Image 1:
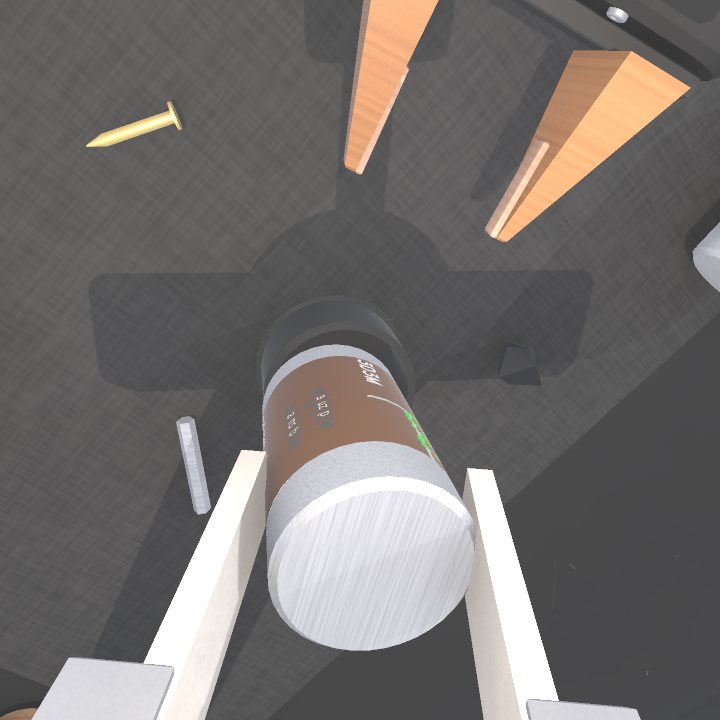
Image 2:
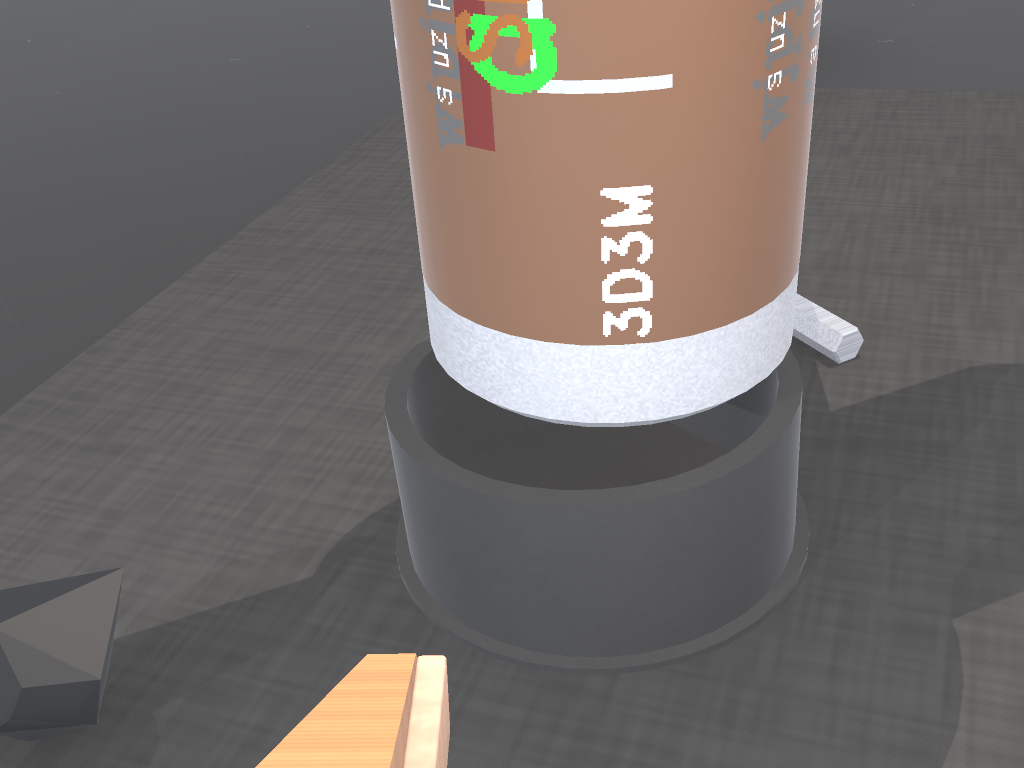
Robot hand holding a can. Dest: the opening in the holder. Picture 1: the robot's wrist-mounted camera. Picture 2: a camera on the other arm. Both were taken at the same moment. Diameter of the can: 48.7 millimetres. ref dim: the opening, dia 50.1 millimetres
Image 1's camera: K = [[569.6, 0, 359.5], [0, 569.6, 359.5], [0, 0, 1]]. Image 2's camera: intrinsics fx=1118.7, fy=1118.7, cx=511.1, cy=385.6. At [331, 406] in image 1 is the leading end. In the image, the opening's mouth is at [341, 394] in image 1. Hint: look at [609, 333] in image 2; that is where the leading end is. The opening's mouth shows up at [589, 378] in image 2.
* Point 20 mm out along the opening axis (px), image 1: [350, 421]
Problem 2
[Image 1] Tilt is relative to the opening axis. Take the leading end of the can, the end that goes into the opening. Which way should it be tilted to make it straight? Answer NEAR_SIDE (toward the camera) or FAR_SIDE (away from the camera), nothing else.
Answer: NEAR_SIDE
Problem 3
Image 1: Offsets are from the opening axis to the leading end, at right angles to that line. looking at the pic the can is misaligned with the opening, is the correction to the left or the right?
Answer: to the right
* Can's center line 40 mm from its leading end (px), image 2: [604, 38]
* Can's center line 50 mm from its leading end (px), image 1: [353, 486]
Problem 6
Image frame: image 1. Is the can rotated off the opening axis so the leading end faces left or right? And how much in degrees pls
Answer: 0 degrees
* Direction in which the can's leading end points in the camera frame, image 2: [0.06, 0.84, 0.54]
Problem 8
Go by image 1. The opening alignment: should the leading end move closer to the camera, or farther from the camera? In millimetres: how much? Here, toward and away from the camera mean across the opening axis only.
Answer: Closer, 1 mm
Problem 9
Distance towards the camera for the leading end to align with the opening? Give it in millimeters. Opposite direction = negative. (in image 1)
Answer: 1
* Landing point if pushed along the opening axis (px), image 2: [610, 362]
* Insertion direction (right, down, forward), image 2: [0.09, 0.85, 0.52]
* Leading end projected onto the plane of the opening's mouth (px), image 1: [329, 400]
